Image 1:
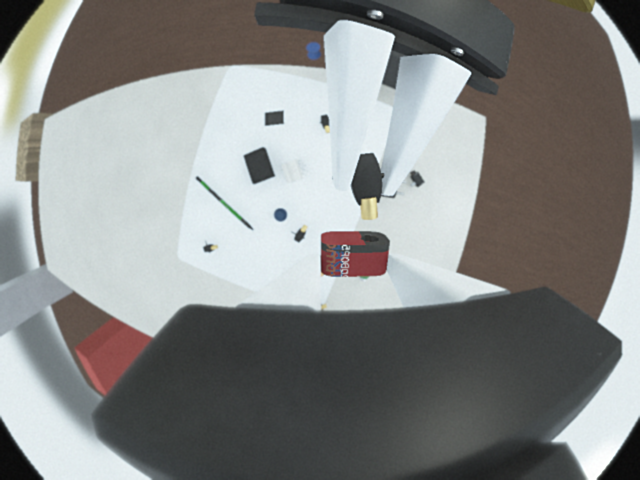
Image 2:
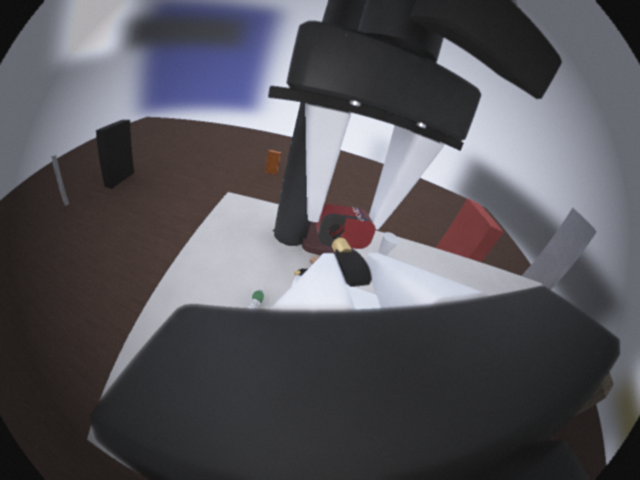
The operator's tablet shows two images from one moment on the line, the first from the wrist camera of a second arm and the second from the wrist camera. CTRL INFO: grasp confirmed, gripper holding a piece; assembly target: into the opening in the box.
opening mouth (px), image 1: (369, 238)
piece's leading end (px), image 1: (369, 217)
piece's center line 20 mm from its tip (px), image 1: (365, 176)
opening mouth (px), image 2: (336, 231)
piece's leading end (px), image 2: (339, 243)
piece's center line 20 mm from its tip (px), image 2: (352, 268)
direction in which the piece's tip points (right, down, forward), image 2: [-0.27, -0.57, 0.78]
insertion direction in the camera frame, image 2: [-0.11, -0.57, 0.82]
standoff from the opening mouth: 10 mm
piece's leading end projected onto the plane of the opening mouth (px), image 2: (336, 234)
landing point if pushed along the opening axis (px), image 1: (368, 236)
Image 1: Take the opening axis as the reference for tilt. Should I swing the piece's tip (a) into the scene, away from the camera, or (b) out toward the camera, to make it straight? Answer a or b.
b
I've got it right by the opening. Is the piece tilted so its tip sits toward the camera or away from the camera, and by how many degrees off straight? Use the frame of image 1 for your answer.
Tip away from the camera, 2.6°
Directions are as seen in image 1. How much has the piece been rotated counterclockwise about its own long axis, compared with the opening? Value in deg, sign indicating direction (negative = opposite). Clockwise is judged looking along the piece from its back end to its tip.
1.9
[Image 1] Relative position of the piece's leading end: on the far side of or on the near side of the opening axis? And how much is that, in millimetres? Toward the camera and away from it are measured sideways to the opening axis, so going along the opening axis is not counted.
2 mm to the far side
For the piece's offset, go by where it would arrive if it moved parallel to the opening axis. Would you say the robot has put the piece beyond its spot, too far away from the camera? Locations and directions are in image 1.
Yes
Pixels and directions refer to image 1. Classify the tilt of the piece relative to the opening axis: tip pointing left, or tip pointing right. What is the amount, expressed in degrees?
8.7° right
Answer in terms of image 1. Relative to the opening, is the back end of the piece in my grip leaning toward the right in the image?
No
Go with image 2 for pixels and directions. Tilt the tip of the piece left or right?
Right
